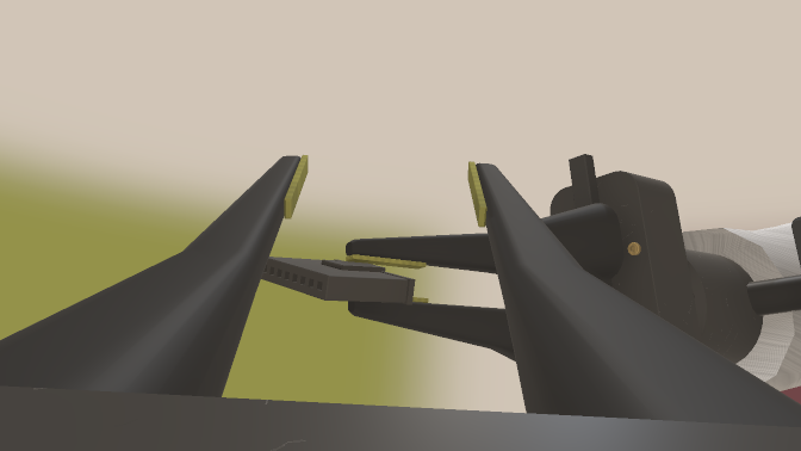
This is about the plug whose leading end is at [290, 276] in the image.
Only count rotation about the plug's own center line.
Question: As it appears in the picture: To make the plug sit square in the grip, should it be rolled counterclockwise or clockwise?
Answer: Counterclockwise
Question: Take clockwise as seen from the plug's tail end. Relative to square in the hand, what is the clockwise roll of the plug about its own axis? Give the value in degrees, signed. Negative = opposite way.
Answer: -19
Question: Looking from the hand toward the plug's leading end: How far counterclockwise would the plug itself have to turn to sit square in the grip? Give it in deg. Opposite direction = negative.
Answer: -19
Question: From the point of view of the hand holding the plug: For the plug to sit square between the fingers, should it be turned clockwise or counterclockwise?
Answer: Clockwise
